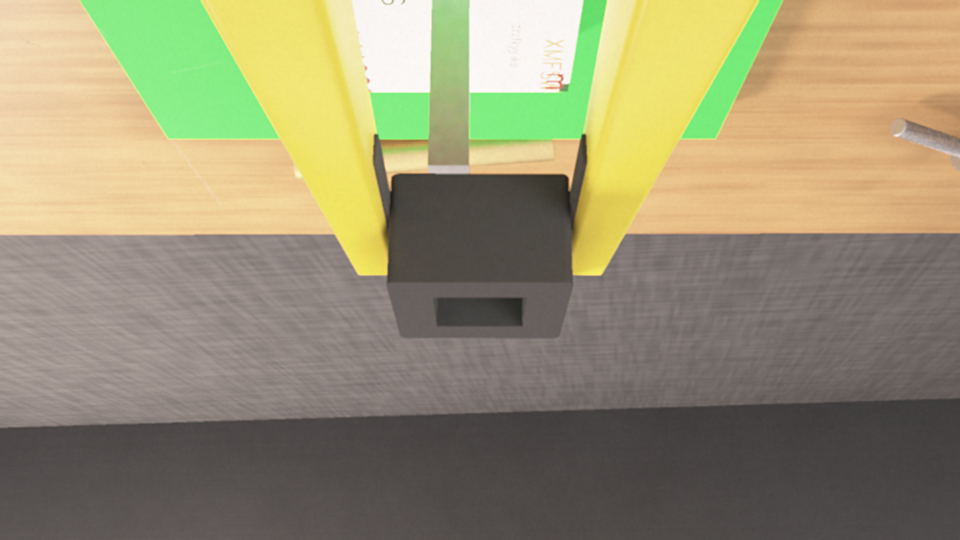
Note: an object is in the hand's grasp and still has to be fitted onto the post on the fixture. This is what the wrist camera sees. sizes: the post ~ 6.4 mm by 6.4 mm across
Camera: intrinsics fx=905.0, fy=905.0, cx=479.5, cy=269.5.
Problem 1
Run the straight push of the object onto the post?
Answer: Not yet. Move the object 5 mm left and 3 mm away from the camera. Then slide it straight on.
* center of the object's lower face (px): (480, 210)
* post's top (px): (448, 175)
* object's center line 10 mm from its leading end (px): (479, 272)
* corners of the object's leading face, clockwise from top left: (390, 172), (570, 172), (555, 243), (404, 242)
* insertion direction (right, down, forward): [0.00, -0.93, 0.37]
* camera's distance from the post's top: 14.4 cm
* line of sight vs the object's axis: 65 degrees
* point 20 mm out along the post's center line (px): (447, 294)
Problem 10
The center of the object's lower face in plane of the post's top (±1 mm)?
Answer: no
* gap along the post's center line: 8 mm
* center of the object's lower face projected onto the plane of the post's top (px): (480, 165)
